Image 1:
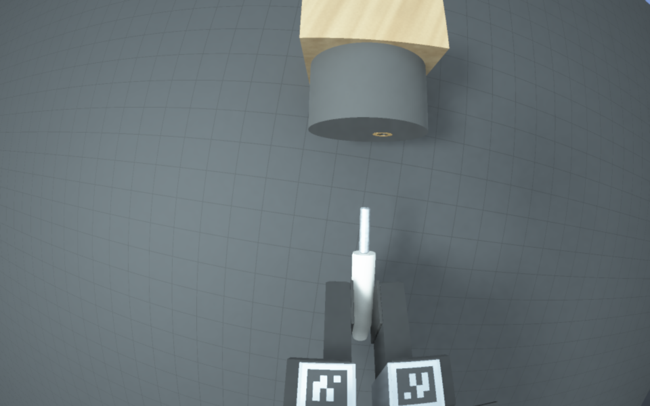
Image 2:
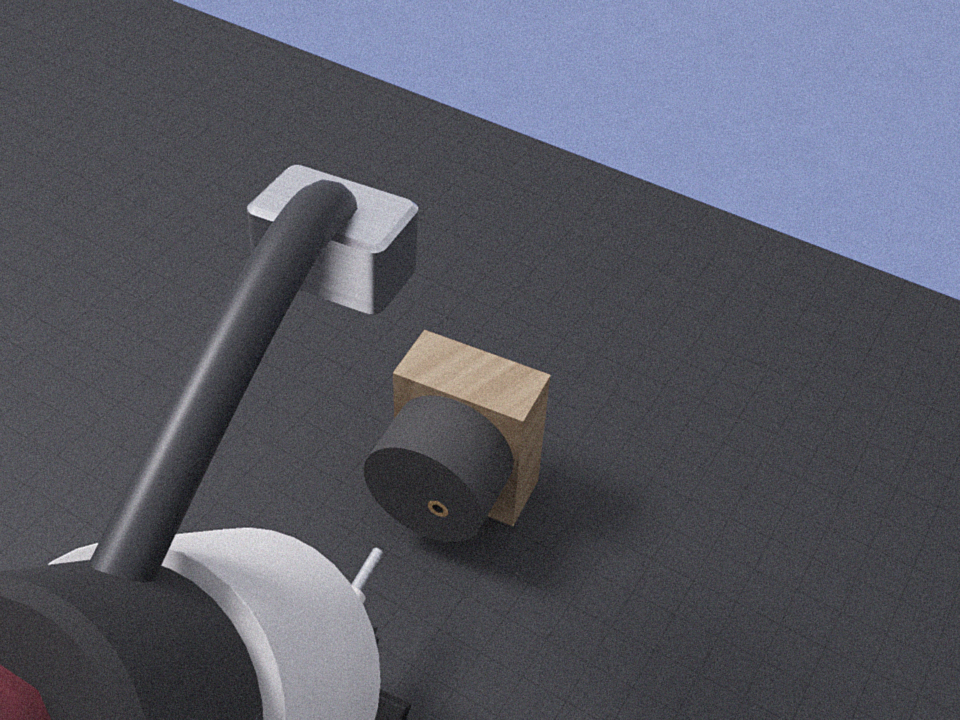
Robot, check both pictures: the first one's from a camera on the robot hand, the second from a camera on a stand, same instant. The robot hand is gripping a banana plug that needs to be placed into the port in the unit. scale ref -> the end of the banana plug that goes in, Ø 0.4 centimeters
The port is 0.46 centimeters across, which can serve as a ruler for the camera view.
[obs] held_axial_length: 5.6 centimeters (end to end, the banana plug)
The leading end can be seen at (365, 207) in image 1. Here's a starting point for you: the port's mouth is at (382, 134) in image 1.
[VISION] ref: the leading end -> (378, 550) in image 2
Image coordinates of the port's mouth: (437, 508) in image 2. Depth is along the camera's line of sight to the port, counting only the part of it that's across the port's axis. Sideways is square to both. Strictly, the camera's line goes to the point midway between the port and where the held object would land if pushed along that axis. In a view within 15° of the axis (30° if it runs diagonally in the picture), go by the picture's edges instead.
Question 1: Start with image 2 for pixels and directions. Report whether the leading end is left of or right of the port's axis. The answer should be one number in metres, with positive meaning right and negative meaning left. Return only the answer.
-0.0096

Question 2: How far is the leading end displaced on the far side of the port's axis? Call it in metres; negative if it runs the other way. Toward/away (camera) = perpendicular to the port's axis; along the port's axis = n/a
-0.0051

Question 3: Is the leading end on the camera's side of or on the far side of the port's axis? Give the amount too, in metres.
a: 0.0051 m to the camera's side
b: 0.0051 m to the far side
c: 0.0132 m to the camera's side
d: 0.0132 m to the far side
a
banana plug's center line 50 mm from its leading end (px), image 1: (360, 325)
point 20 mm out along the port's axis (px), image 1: (381, 182)
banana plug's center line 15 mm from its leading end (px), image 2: (357, 585)
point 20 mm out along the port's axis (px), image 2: (412, 550)
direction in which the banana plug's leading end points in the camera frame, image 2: [0.41, -0.67, 0.62]
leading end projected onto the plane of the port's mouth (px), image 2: (419, 487)
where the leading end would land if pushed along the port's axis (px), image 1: (366, 129)

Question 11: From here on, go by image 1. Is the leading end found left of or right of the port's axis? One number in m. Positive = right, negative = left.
-0.0063

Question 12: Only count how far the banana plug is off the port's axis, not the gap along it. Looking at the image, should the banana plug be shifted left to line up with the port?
No
